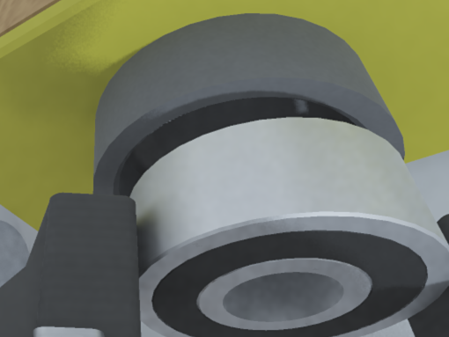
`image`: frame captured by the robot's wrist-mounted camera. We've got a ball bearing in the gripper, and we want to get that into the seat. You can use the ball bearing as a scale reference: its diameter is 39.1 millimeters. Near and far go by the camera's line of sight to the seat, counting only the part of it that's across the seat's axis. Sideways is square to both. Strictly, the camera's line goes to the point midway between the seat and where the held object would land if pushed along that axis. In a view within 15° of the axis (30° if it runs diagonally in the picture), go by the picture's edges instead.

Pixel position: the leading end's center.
[259, 211]

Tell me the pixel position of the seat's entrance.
[240, 190]

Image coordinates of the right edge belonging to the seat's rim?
[373, 165]

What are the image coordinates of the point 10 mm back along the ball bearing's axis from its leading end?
[275, 274]

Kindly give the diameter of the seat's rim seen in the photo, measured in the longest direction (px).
256

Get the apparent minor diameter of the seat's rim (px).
145

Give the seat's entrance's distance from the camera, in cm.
8.2 cm

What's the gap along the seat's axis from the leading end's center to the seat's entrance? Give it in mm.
6.7 mm

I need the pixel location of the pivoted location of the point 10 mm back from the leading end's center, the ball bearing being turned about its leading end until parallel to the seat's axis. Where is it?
[275, 274]

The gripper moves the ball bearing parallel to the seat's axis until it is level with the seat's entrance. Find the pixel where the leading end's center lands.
[250, 175]

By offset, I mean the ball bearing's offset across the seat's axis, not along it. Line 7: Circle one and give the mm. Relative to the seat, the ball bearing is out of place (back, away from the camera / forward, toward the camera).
Forward, toward the camera, 3.6 mm

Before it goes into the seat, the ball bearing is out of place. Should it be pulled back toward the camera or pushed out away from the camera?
Pushed out
